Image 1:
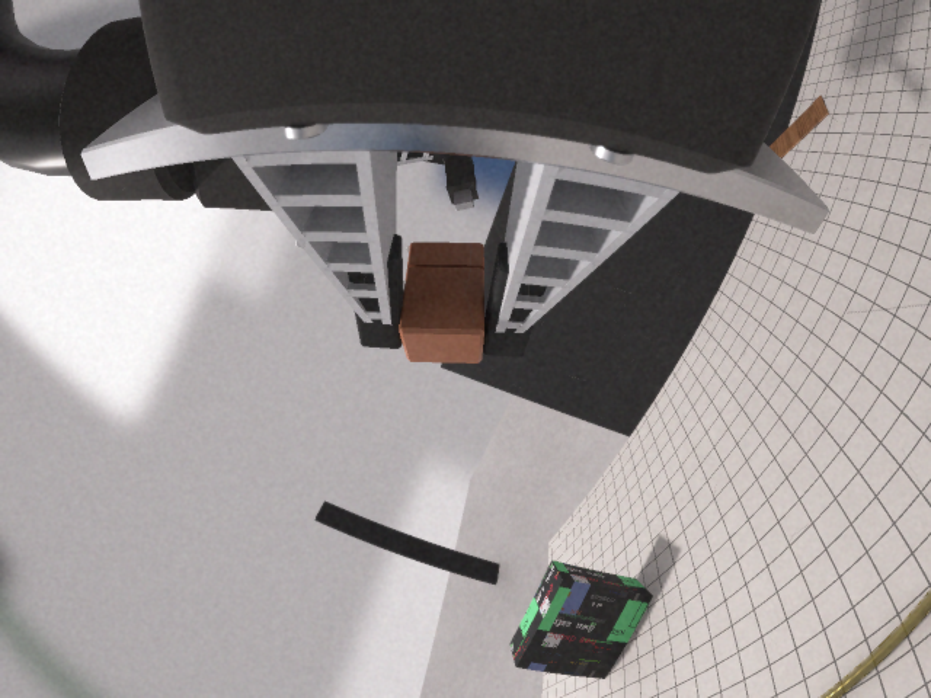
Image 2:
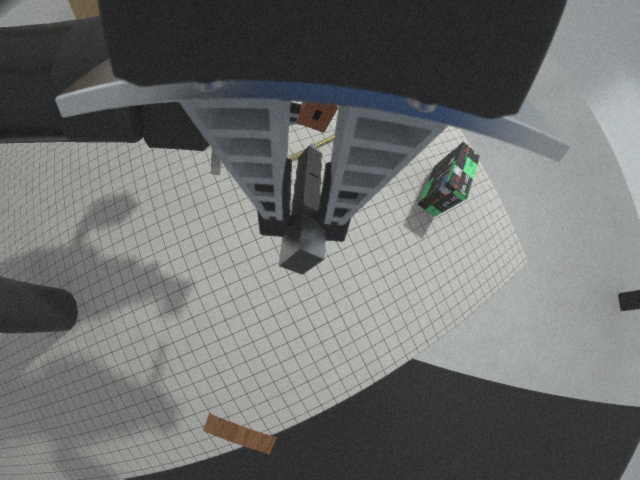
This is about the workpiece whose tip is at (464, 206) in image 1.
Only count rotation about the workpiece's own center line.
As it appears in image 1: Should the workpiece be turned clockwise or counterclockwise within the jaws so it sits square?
clockwise
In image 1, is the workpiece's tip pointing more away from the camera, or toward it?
toward
